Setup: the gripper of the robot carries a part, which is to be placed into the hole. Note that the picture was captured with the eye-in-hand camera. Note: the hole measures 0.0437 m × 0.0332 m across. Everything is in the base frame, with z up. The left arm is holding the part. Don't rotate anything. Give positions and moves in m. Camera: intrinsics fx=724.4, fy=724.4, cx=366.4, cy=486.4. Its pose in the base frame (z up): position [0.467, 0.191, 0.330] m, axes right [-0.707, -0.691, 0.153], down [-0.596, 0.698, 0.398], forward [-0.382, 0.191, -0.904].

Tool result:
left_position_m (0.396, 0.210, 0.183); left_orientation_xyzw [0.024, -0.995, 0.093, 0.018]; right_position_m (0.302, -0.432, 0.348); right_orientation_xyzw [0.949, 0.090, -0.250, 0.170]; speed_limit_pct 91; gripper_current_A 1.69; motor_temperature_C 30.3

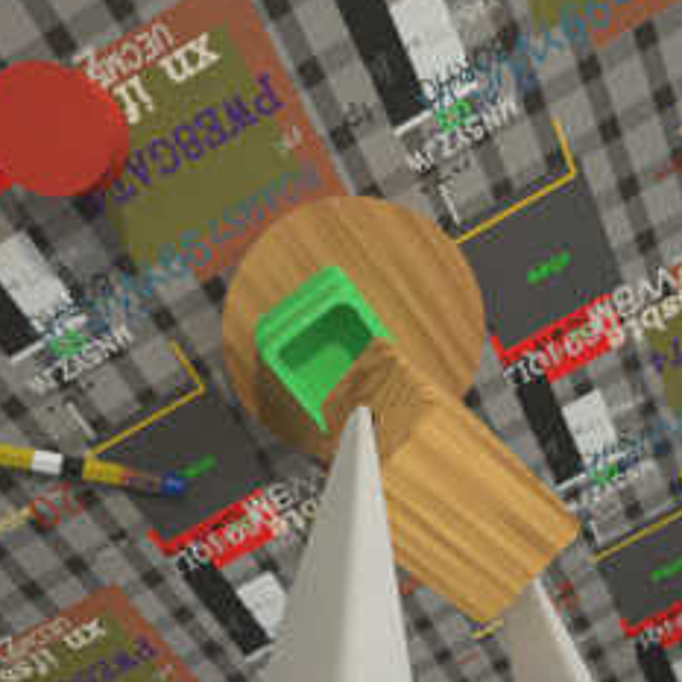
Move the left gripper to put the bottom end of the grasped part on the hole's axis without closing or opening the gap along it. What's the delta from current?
(0.006, 0.007, 0.000)
